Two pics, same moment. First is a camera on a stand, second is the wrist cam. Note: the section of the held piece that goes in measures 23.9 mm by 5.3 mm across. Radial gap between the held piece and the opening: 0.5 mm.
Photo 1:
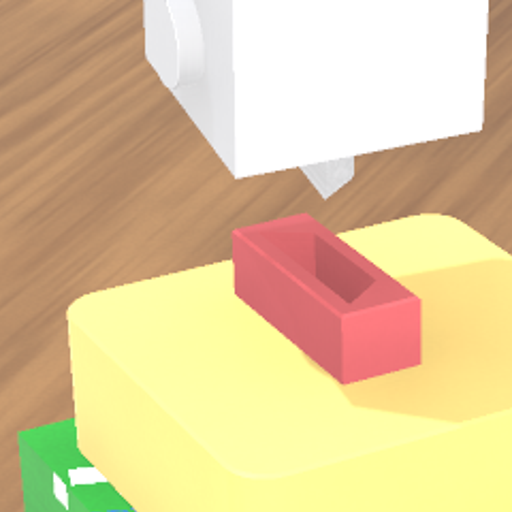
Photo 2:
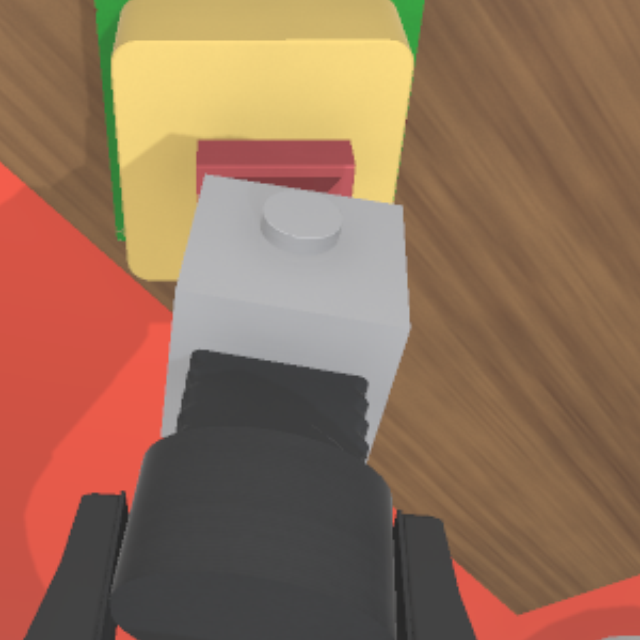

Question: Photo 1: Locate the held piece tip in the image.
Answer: (309, 153)

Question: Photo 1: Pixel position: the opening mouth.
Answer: (323, 261)

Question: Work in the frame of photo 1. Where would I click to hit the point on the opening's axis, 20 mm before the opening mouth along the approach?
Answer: (319, 114)

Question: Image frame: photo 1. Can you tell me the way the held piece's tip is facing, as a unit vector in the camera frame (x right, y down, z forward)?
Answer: [0.00, 0.79, 0.61]

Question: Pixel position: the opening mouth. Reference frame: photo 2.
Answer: (274, 190)

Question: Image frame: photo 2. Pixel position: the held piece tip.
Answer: (291, 234)

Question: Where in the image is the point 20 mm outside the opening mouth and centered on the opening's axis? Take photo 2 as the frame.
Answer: (279, 256)

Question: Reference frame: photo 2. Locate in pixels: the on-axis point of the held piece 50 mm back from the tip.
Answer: (269, 449)

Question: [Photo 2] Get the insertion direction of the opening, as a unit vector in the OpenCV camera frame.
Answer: [0.02, -0.62, 0.78]

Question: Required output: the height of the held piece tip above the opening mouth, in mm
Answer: 14.1 mm

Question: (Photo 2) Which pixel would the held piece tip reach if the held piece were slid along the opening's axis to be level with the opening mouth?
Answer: (287, 189)

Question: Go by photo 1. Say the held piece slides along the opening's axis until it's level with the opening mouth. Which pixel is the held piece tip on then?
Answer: (312, 255)

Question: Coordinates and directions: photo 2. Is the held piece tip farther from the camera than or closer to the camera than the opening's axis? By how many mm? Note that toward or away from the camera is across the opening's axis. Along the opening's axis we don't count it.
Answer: 0.0 mm

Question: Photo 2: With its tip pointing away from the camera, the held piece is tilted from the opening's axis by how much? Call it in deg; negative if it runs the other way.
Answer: +2.7

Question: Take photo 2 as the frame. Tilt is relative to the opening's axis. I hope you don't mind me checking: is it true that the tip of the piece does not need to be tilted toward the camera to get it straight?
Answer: No

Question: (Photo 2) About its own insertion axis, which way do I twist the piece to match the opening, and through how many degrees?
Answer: Counterclockwise, through 6.0 degrees.

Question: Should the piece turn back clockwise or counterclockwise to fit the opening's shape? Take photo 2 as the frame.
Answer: counterclockwise

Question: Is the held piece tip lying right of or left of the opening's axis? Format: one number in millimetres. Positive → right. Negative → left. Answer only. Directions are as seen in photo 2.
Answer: +2.5

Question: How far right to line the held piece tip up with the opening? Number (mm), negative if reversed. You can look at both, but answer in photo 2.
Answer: -2.5

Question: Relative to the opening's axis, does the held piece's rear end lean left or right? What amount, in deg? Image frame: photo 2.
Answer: left, 6.8 degrees

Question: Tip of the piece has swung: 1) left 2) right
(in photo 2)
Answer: 2

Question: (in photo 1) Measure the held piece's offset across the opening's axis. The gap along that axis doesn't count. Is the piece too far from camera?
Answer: Yes
